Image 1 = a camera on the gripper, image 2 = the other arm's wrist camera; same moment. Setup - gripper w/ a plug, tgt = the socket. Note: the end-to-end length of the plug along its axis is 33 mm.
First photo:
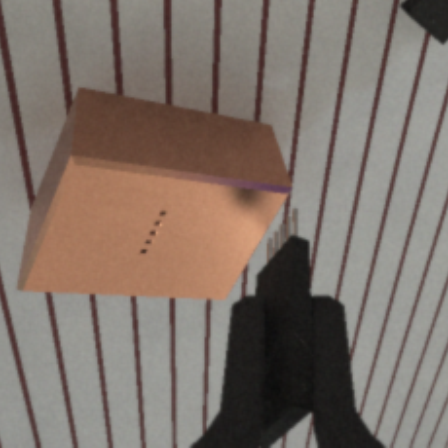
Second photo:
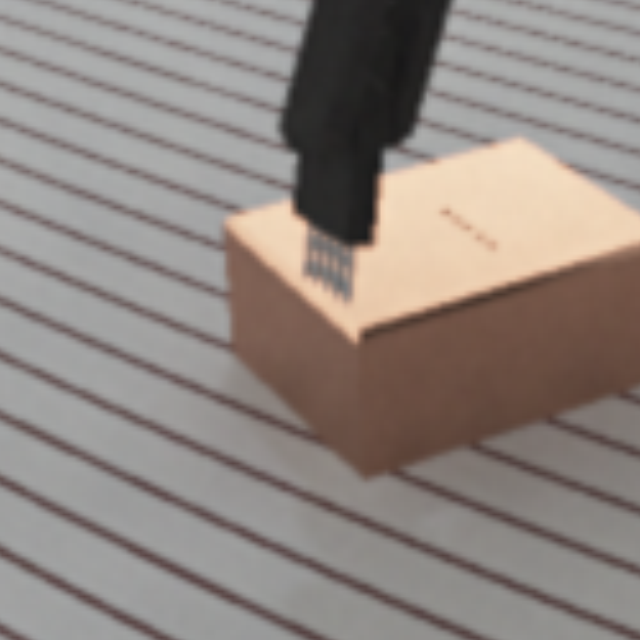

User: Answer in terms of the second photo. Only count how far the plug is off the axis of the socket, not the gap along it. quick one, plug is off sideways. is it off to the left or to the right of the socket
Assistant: to the left
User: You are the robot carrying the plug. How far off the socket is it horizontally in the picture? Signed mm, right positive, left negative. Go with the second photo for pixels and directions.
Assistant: -16 mm
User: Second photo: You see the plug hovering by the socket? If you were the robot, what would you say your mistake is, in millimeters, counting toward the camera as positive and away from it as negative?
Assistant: +18 mm
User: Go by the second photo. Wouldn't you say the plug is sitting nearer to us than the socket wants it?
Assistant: Yes
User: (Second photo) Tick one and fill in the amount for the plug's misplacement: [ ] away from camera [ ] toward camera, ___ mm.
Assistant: Toward camera, 18 mm
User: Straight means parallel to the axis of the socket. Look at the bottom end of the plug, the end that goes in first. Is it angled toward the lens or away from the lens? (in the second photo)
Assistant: toward
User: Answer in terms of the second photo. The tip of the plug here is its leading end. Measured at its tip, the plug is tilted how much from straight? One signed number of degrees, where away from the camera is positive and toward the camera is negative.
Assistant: -12.9°
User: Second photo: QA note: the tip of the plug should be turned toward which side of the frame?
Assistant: Right
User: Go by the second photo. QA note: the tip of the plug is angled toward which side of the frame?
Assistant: Left
